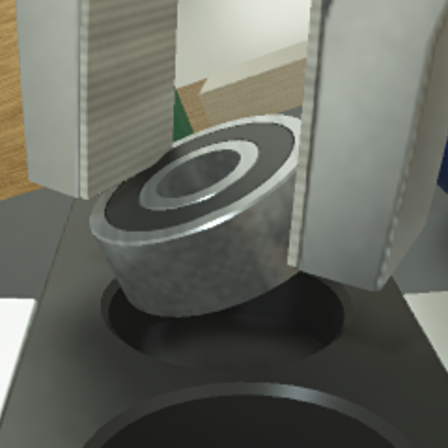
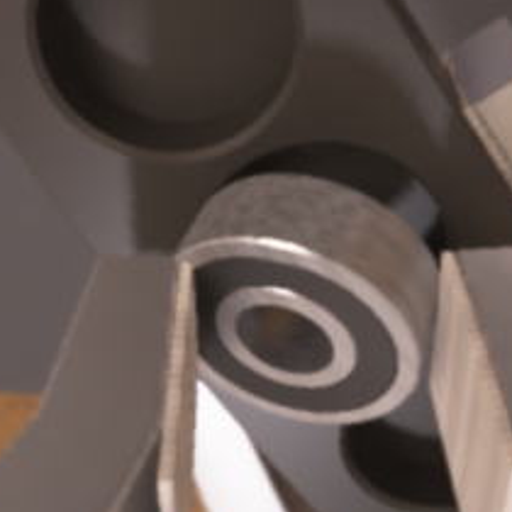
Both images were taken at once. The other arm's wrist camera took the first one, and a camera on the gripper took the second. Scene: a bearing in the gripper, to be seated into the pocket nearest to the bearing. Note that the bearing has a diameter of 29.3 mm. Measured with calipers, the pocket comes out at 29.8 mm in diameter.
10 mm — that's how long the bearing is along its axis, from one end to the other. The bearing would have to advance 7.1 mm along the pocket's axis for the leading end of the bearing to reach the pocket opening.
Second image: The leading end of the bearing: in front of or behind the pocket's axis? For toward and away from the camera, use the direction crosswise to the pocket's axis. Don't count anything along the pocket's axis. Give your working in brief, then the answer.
The second image: leading end at [315, 273], pocket at [324, 260]
The first image: leading end at [229, 242], pocket at [226, 301]
Let g be the gap along the axis, d the offset away from the second image's camera, and s the offset to the right in the second image
s ≈ -1.1 mm
In the second image it looks 1.5 mm out along the axis: 0.51 g + 0.86 d + 0.01 s = 1.5
In the first image it looks 7.5 mm out along the axis: 0.87 g - 0.43 d - 0.22 s = 7.5
Solving: g = 7.1 mm, d = -2.5 mm
Final answer: in front

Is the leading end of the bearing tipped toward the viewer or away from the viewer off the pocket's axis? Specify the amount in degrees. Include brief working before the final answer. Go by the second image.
Leading end at [315, 273]
10 mm back along its center line: [285, 338]
If it were straight, that would be at [314, 323]
The difference has a component of 19.5 px away from the viewer
At about 7.69 px/mm, that's 19.5 / 7.69 = 2.5 mm
Its tail end leans asin(2.5 / 10) = 14° that way, so its leading end points toward the viewer
Final answer: 14° toward

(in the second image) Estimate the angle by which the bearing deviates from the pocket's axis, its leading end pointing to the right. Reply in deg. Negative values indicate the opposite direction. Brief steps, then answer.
Leading end at [315, 273]
10 mm back along its center line: [285, 338]
If it were straight, that would be at [314, 323]
The difference has a component of 29.6 px to the left
At about 9.61 px/mm, that's 29.6 / 9.61 = 3.1 mm
Its tail end leans asin(3.1 / 10) = 18° that way, so its leading end points to the right
Final answer: +18

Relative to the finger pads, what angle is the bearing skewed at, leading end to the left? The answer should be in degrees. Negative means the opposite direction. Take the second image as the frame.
-21
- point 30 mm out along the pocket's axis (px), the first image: [232, 67]
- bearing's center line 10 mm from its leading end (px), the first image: [199, 175]
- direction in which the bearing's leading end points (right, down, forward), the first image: [0.40, 0.90, 0.19]
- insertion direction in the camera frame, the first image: [0.00, 0.99, 0.15]
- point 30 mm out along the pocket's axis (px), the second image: [324, 418]
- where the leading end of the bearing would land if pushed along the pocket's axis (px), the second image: [315, 243]
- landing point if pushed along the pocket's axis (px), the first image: [228, 291]

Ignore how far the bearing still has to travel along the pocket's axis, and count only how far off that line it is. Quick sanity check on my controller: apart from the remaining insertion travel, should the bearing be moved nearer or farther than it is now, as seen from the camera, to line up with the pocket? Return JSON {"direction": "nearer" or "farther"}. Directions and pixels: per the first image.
{"direction": "nearer"}
